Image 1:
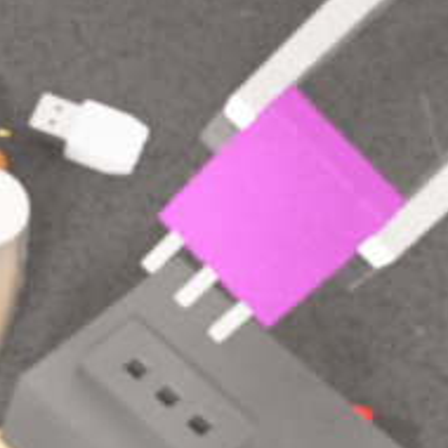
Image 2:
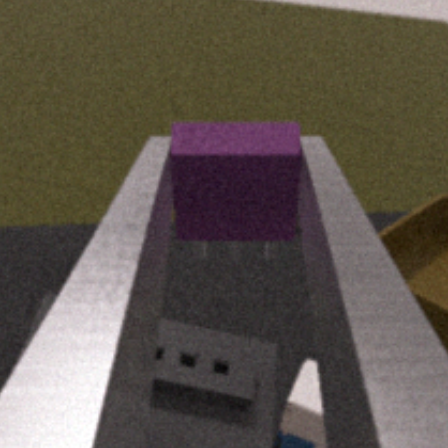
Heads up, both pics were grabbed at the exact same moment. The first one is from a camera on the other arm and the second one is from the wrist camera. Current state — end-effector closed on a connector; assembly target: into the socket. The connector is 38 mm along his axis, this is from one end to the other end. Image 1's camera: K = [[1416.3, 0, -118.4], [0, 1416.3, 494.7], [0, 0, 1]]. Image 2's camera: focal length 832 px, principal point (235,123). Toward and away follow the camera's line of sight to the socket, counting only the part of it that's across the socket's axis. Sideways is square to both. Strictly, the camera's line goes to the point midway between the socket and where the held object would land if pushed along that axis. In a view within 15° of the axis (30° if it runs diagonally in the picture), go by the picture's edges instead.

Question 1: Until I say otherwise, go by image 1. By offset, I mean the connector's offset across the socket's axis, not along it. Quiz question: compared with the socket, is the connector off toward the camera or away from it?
Toward it

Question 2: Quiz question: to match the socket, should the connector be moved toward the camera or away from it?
Away from it

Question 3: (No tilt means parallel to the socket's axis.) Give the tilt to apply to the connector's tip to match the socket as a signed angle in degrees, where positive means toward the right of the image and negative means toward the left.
+16°

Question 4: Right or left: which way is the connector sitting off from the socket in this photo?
left

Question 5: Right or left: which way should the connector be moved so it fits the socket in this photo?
right

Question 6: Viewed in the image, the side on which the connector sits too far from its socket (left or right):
Left

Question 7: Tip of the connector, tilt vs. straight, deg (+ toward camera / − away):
13°

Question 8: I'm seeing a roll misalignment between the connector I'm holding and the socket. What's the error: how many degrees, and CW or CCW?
6° CCW

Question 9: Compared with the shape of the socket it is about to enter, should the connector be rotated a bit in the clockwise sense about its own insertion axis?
Yes
